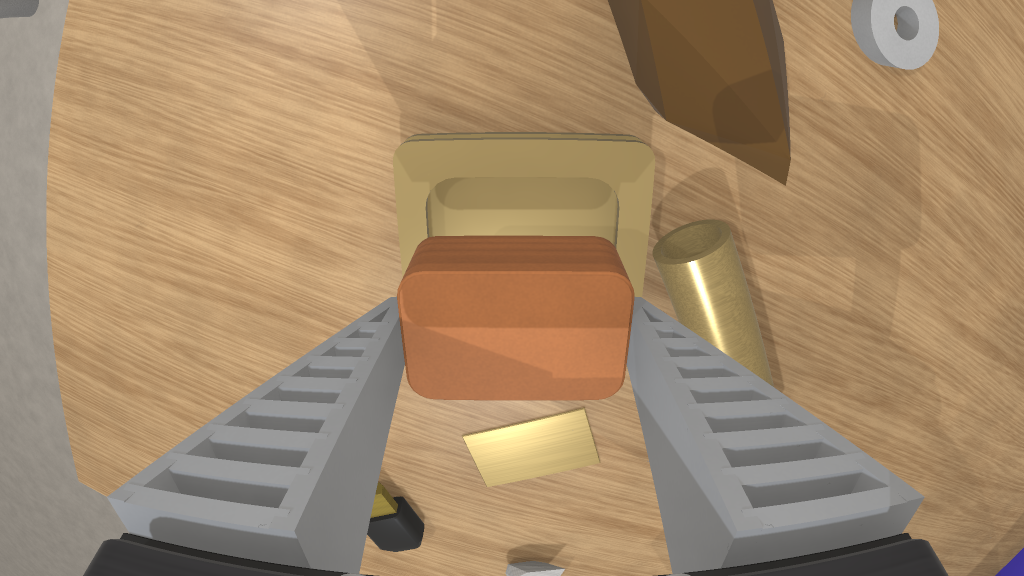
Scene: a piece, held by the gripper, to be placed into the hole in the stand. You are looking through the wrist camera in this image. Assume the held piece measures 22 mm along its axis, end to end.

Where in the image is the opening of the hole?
(522, 241)

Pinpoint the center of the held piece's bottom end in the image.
(516, 296)

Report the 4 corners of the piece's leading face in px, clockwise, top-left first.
(415, 238), (616, 238), (606, 348), (425, 348)

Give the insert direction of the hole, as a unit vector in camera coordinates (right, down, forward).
[0.00, -0.46, 0.89]

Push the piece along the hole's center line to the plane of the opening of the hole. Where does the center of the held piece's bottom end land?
(516, 253)

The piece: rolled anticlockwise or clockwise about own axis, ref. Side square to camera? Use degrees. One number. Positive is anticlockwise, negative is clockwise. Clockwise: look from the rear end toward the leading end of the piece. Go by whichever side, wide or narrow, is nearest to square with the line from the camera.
1

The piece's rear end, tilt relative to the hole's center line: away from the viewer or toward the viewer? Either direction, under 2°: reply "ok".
ok

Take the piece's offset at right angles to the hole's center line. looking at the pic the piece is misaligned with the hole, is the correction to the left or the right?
to the right

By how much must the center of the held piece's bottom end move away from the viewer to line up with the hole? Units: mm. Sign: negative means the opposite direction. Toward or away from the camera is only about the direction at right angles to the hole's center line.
-3.9

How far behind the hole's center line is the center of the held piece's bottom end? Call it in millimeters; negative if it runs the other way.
3.9

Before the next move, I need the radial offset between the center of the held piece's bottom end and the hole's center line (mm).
4.4 mm
